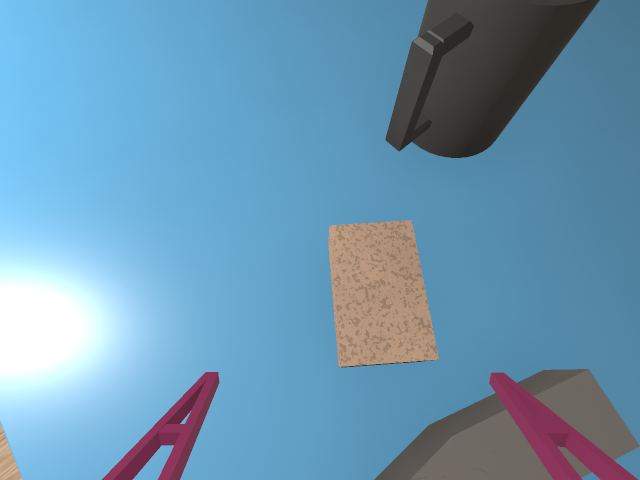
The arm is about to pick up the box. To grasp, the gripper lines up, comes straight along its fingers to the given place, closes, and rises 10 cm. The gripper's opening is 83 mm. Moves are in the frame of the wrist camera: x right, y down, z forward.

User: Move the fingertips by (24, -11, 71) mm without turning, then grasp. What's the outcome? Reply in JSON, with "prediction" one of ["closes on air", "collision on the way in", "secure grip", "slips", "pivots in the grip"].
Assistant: {"prediction": "secure grip"}

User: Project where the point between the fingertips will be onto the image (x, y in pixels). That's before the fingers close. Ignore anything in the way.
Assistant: (386, 298)
